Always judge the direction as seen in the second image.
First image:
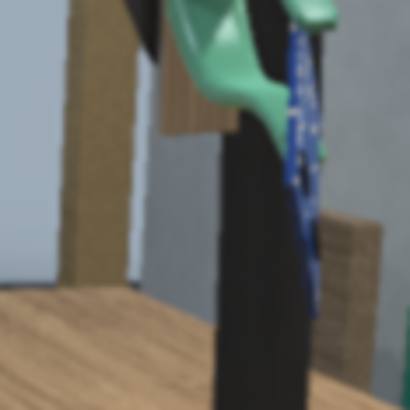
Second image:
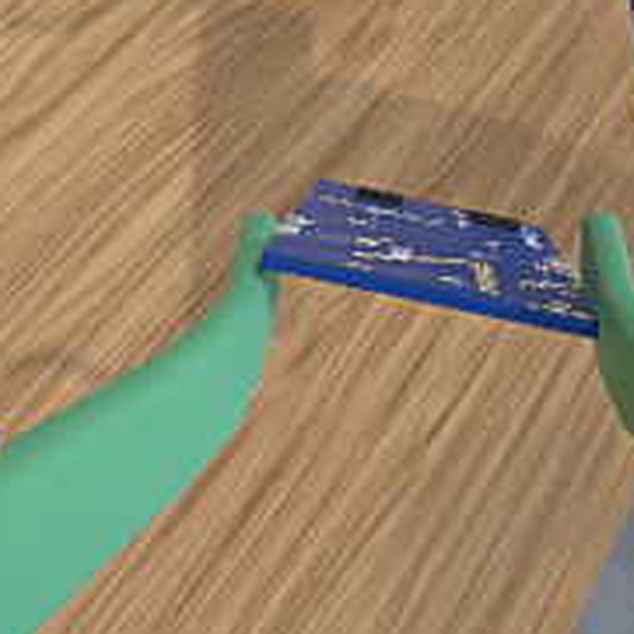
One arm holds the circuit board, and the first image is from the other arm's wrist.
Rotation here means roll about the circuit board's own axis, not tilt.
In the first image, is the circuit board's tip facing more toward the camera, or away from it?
Toward
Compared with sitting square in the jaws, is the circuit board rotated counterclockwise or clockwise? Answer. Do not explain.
Clockwise
